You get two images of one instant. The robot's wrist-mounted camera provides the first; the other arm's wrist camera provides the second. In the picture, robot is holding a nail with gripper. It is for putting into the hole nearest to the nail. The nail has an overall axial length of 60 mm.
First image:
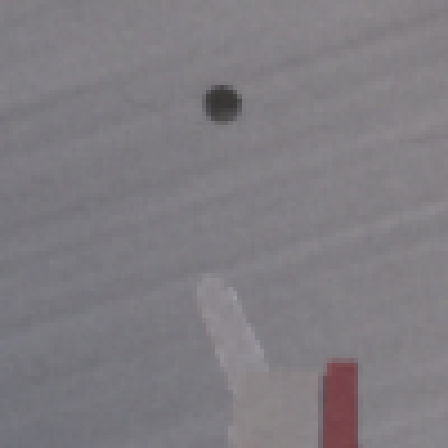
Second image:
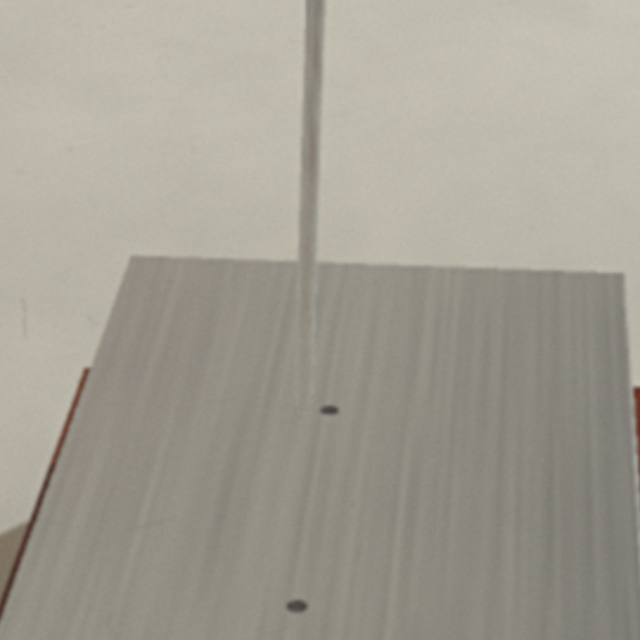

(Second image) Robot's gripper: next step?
Tilt the nail's tail end 12° nearer to the camera, pivoting on its tip. Shift the nail 0.5 mm to the left. Then push it straight in.
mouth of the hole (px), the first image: (222, 104)
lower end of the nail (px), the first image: (206, 275)
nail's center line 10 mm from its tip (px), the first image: (237, 348)
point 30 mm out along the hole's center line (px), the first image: (193, 327)
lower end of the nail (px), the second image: (302, 417)
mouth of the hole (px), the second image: (297, 606)
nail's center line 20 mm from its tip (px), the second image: (308, 226)
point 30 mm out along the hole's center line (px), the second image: (296, 355)
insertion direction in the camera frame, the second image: [-0.04, 0.93, 0.37]
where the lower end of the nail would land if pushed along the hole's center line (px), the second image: (302, 606)
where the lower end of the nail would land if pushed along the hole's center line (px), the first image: (226, 112)
